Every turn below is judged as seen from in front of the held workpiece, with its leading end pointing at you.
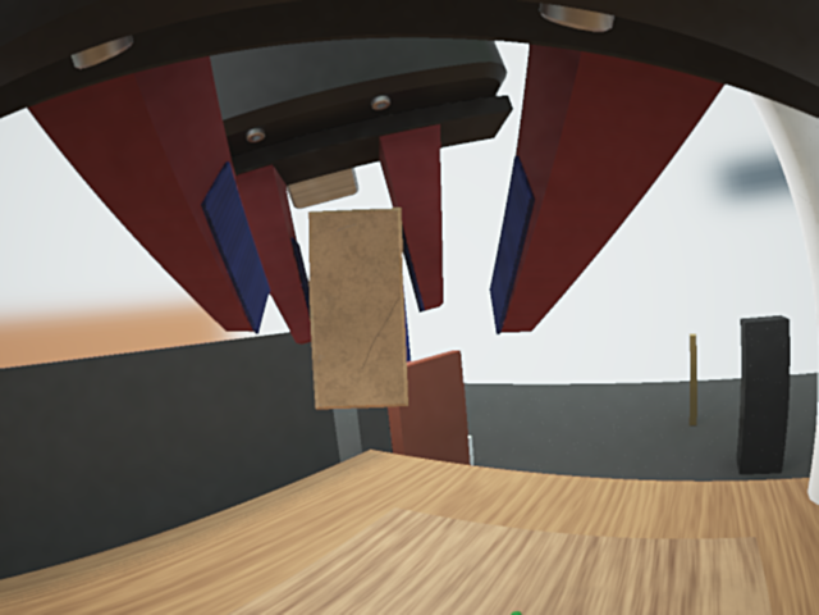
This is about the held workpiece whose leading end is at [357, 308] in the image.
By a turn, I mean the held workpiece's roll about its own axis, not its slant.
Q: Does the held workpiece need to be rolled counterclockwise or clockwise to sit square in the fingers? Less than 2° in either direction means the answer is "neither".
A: Counterclockwise
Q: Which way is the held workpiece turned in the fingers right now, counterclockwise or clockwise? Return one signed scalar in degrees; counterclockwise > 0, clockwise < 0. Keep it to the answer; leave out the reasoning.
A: -13
